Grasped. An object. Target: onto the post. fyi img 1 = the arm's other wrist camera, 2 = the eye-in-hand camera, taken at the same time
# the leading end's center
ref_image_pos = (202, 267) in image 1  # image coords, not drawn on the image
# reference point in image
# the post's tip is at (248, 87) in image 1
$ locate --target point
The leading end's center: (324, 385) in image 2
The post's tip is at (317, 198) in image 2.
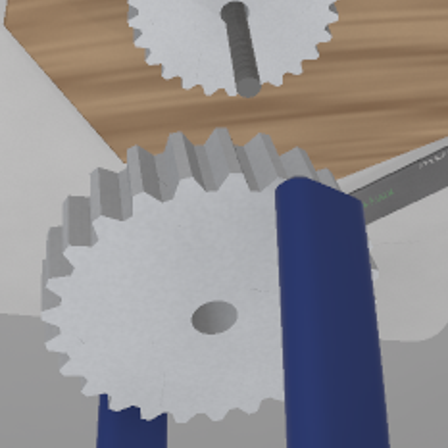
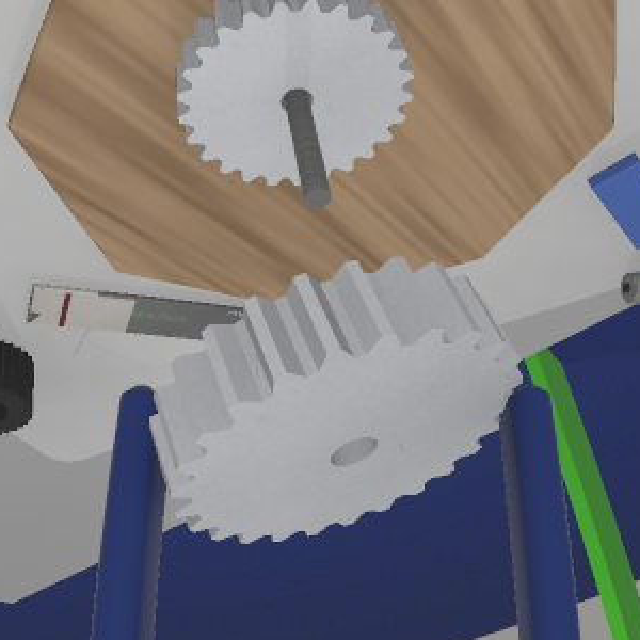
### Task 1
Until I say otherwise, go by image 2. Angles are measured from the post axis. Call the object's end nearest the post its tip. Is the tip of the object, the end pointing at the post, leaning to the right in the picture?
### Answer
No

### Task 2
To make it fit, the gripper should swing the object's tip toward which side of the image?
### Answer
Right

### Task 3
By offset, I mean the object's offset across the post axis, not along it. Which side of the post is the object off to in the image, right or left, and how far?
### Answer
Left, 4.7 mm

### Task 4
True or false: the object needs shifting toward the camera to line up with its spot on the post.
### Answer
False

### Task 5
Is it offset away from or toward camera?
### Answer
Toward
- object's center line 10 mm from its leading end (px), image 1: (213, 312)
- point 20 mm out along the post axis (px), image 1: (260, 154)
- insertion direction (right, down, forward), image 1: [-0.10, -0.79, 0.61]
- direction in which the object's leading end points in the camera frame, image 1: [-0.18, -0.66, 0.73]
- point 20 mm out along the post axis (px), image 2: (336, 282)
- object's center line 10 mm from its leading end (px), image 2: (351, 445)
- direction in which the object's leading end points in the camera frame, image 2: [-0.37, -0.80, 0.47]
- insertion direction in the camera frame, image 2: [-0.18, -0.85, 0.49]
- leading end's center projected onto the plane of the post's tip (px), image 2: (282, 160)
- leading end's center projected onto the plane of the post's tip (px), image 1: (188, 88)

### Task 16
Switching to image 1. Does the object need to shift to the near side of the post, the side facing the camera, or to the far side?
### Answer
far

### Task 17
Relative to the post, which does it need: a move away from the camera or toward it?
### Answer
away
